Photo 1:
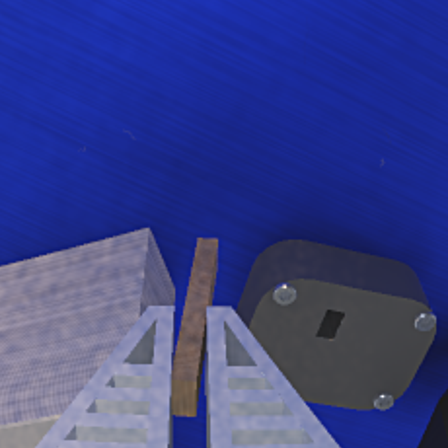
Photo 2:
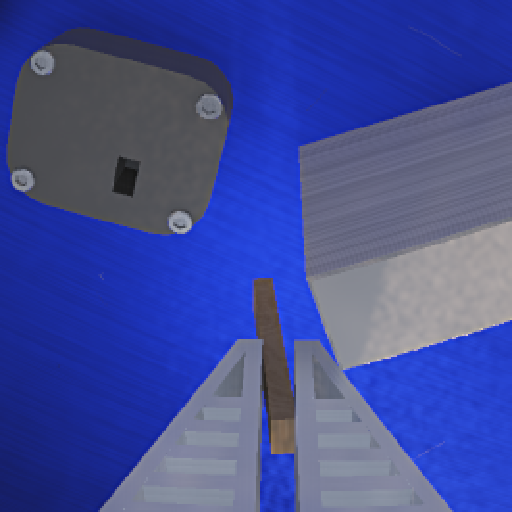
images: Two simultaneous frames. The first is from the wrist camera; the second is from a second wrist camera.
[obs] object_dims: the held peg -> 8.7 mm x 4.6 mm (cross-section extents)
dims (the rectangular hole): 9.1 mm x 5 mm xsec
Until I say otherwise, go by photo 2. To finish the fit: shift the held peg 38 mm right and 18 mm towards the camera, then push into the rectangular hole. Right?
No. That move goes the wrong way. Tilt the held peg's back end 5 degrees left, pivoting on its tip. Turn it 14 degrees clockwise, as seen from its back end. Move the held peg 38 mm left and 18 mm towards the camera. Then push it straight in.

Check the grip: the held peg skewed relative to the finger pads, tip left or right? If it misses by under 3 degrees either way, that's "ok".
left
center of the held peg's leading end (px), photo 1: (207, 254)
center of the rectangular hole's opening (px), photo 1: (330, 325)
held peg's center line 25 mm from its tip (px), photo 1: (197, 316)
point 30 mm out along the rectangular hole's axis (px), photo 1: (348, 401)
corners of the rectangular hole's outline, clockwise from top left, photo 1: (327, 309), (345, 313), (333, 339), (315, 336)
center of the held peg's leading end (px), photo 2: (263, 294)
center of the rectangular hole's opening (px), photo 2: (125, 176)
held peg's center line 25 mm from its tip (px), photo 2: (271, 355)
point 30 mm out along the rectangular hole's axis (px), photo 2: (97, 232)
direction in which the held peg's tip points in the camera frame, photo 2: [-0.16, -0.34, 0.93]
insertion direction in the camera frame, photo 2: [-0.07, -0.32, 0.94]
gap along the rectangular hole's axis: 7 mm
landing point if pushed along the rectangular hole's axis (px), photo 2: (263, 279)
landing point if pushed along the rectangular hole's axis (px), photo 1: (207, 238)
